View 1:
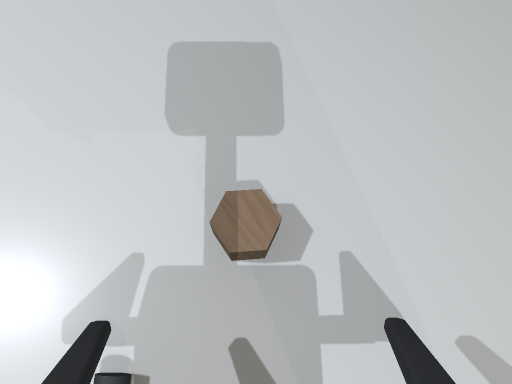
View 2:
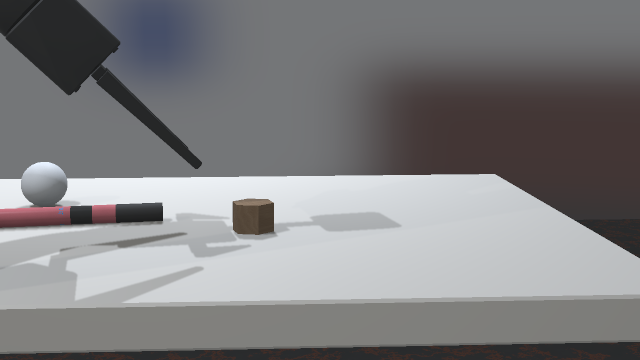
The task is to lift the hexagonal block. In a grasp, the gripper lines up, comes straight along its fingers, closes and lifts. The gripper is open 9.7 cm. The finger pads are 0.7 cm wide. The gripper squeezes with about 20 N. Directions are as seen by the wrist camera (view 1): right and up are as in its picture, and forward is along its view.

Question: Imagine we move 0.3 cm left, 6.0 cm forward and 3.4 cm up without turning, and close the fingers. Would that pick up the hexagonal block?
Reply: Yes.
